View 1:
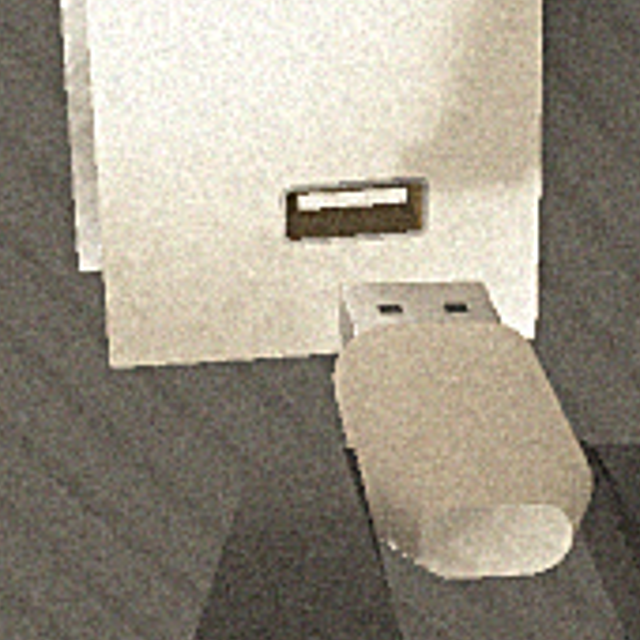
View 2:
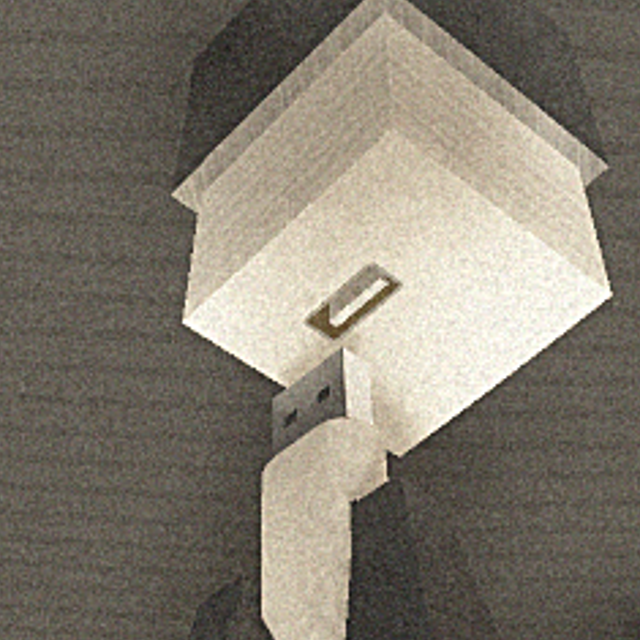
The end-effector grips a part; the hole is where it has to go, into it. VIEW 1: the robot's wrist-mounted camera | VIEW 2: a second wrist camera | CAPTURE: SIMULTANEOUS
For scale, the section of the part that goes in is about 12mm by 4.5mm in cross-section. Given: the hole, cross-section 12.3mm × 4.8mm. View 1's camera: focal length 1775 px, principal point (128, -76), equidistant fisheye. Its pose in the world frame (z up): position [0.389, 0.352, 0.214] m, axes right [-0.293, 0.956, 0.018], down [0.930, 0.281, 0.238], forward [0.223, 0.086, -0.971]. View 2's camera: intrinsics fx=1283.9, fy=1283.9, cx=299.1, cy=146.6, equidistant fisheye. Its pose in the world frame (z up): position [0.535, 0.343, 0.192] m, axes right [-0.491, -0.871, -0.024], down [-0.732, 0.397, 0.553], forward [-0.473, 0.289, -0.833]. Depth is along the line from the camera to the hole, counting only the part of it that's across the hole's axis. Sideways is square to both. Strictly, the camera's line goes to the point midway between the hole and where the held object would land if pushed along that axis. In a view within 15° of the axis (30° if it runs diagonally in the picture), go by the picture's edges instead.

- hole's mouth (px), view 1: (354, 211)
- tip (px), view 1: (411, 305)
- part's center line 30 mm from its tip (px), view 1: (476, 485)
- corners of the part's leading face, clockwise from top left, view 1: (340, 282), (483, 279), (480, 328), (338, 331)
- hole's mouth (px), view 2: (352, 303)
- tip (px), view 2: (320, 381)
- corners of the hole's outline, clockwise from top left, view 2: (306, 321), (371, 265), (400, 285), (334, 339)
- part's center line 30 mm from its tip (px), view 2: (326, 586)
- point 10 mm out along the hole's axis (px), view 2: (353, 357)
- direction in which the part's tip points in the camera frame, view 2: [-0.01, -0.56, 0.83]
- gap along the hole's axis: 14.0 mm
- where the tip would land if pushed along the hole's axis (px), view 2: (321, 304)
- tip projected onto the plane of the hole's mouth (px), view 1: (385, 238)

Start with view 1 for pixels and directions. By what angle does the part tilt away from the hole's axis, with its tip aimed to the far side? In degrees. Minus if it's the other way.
2.1

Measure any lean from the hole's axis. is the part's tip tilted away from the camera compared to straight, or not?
yes

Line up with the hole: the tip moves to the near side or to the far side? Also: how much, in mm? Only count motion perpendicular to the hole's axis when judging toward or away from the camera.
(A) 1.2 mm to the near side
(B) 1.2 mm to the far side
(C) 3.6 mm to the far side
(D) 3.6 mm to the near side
D

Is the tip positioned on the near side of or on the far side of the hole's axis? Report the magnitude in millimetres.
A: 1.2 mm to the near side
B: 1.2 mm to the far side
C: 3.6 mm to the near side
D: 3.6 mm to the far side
D

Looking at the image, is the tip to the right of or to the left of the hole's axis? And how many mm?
right, 1.8 mm

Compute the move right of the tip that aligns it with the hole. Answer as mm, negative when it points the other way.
-1.8

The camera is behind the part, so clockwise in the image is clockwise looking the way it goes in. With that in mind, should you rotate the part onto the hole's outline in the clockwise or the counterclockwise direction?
Rotate it in the counterclockwise direction.

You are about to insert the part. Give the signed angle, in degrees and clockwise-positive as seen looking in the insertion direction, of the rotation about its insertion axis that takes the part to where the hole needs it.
-3.1°

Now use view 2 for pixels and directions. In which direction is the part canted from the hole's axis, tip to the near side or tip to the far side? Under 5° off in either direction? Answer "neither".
neither
